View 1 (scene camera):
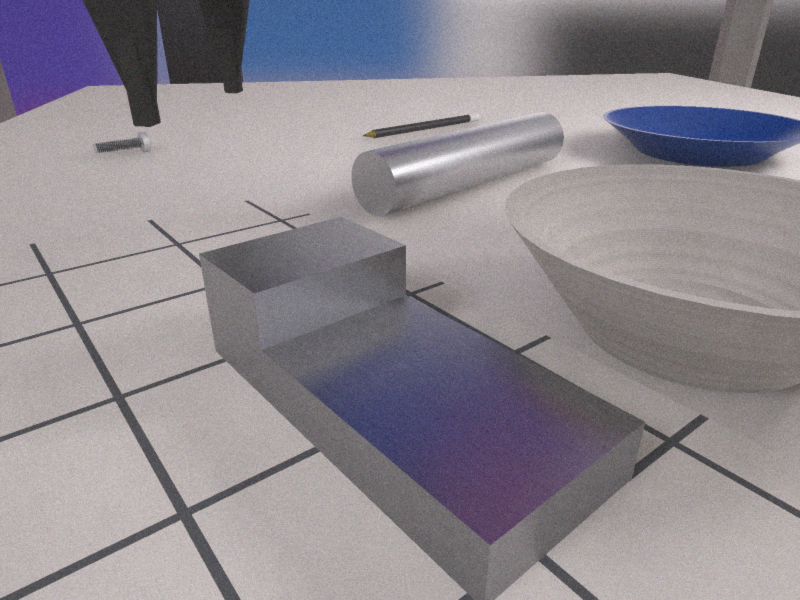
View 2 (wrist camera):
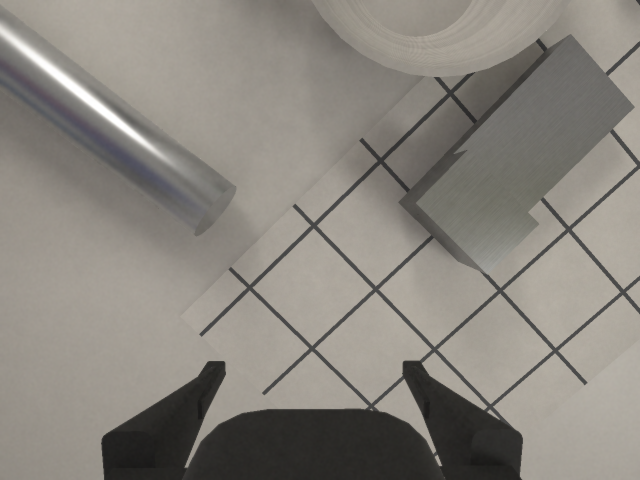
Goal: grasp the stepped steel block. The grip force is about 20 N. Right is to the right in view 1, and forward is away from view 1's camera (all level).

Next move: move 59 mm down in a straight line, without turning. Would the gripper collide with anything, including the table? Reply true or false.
false
